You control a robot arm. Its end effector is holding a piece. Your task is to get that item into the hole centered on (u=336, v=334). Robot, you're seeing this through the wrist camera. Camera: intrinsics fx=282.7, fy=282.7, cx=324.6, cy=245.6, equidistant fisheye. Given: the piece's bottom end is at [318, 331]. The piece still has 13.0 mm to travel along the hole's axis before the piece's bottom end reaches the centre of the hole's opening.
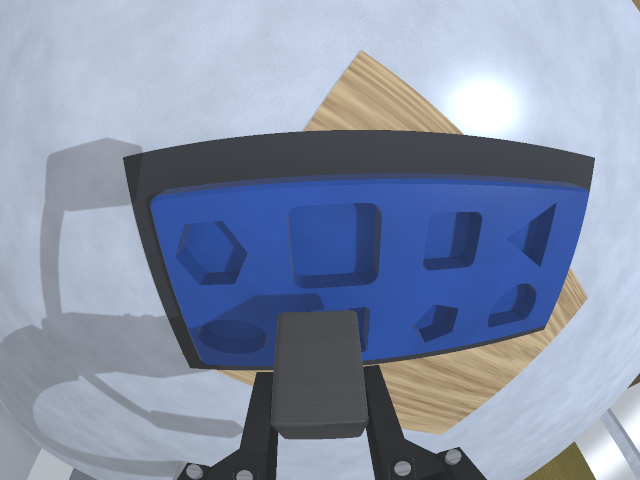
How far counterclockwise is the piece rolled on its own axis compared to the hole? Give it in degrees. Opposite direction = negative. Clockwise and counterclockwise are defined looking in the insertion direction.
0.2

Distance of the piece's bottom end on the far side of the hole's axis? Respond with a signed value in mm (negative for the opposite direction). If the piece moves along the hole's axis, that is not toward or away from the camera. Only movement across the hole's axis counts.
-15.0

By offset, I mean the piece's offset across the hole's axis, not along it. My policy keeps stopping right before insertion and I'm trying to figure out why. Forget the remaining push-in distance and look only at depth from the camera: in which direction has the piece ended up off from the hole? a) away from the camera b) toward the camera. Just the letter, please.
b

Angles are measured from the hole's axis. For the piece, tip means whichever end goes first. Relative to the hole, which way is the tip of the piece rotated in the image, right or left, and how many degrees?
Right, 2.7 degrees

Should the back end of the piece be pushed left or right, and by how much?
Right, 2.7°

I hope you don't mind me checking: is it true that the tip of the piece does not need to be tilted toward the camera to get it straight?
Yes

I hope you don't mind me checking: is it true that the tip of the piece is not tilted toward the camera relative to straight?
No
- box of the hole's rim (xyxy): [302, 307, 369, 357]
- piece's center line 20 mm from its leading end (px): [319, 373]
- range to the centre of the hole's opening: 14.4 cm
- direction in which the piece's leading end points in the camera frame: [-0.03, -0.66, 0.75]
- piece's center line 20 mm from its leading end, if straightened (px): [320, 365]
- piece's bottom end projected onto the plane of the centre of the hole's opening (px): [317, 313]
